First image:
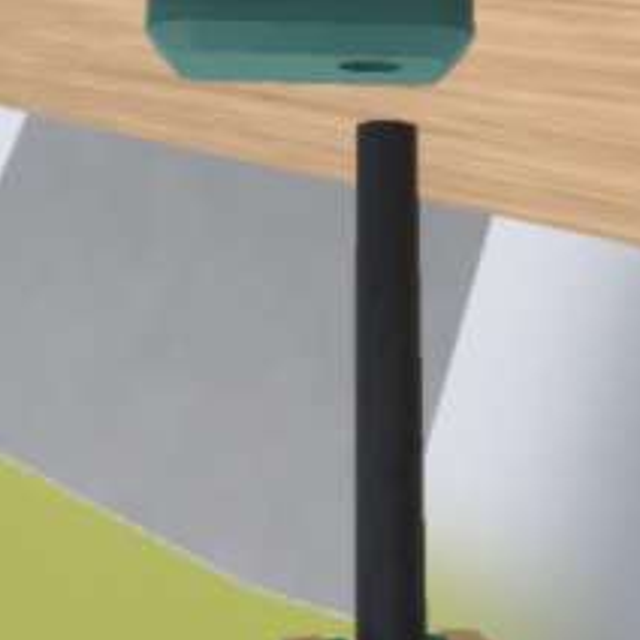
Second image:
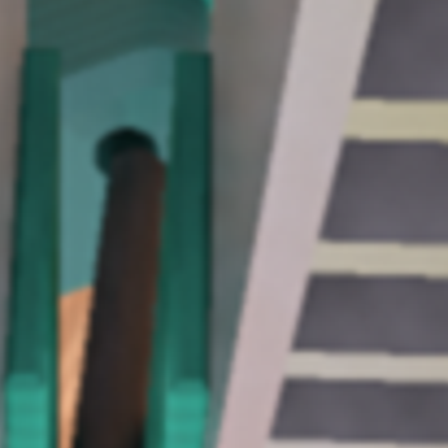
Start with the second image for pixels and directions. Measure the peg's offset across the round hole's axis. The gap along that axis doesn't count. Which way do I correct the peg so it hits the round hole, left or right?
left
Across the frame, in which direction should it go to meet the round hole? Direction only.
left
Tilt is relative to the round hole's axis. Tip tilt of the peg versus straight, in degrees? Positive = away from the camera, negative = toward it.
+5.7°
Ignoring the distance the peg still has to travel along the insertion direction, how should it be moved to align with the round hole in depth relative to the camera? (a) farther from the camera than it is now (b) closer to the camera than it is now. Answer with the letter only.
a
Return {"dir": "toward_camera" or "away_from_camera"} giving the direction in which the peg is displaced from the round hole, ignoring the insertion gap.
{"dir": "toward_camera"}
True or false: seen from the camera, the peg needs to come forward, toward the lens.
False
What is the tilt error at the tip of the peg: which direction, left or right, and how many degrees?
Right, 2.6°
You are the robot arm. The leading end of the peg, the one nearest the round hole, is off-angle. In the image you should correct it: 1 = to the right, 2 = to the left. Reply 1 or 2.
2
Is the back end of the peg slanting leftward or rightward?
It slants leftward.
